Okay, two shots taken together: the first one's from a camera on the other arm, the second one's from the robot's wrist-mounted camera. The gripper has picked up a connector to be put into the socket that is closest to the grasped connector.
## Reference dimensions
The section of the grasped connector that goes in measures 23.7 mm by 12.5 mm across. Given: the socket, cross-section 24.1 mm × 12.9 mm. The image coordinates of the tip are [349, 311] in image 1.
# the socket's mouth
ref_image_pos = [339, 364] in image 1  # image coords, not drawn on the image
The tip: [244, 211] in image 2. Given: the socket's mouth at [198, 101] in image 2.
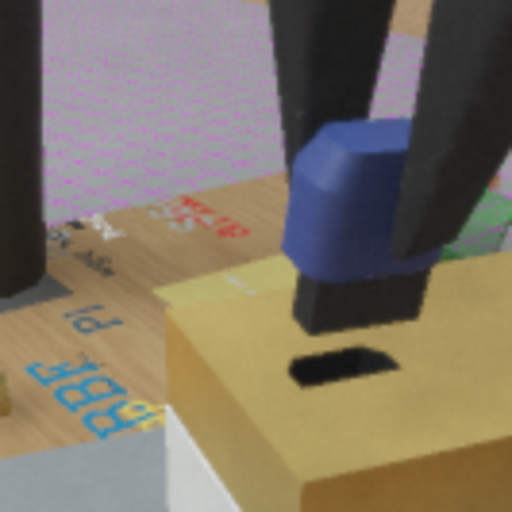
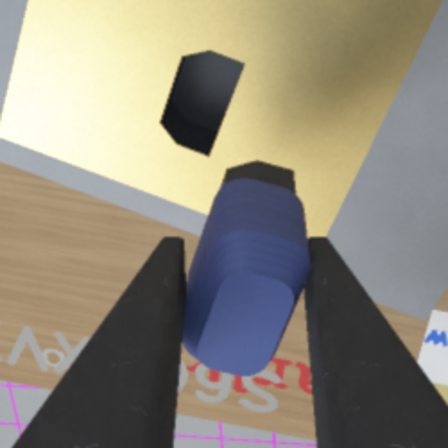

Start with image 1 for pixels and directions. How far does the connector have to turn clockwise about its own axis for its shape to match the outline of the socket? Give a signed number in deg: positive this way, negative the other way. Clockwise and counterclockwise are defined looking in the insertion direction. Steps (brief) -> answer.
Across its tip, its midline runs from [293, 320] to [402, 303]
Matched to the socket, that would run from [292, 318] to [403, 304]
So it's rolled about 2° counterclockwise
=> 2
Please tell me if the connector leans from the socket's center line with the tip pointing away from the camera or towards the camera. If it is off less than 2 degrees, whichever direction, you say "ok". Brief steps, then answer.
If it were straight, the connector would be seen about 64° from end-on
It's seen about 59° from end-on
Its rear end leans 64 - 59 = 5° towards the camera, so its tip points away from the camera
=> Away
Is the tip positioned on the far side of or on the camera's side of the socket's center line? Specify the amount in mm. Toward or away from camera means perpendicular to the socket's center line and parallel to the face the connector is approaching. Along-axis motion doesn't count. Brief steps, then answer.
Image 1: tip at [349, 311], socket at [339, 364]
Image 2: tip at [244, 211], socket at [198, 101]
Let g be the gap along the axis, d the offset away from image 1's camera, and s the offset to the right in image 1
s ≈ 1.1 mm
In image 1 it looks 10.3 mm out along the axis: 0.88 g + 0.48 d = 10.3
In image 2 it looks 17.0 mm across the axis (right is positive): -0.91 d + 0.42 s = 17.0
Solving: g = 21.6 mm, d = -18.2 mm
=> 18.2 mm to the camera's side
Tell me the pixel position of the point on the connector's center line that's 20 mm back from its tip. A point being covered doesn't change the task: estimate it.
[368, 217]
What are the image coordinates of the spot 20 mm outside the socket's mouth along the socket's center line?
[345, 280]
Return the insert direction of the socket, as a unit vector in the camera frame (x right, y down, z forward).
[0.00, 0.83, 0.55]
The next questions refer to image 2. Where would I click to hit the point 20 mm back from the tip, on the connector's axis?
[244, 270]
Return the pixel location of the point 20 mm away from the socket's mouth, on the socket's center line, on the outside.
[179, 144]
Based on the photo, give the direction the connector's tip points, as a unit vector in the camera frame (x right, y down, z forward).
[0.00, -0.51, 0.86]
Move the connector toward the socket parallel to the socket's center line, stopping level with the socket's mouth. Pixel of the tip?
[258, 158]
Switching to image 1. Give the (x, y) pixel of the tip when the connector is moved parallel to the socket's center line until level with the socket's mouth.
[341, 408]
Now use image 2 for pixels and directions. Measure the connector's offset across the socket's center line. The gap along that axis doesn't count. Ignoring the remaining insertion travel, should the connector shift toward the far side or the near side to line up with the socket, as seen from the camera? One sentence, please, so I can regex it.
It should shift toward the near side.
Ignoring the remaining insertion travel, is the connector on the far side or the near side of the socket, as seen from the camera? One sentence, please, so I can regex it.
It is on the far side.
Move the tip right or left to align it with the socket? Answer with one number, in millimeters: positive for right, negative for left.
-16.3
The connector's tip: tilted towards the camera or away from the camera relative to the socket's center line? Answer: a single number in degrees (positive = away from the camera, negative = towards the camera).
3
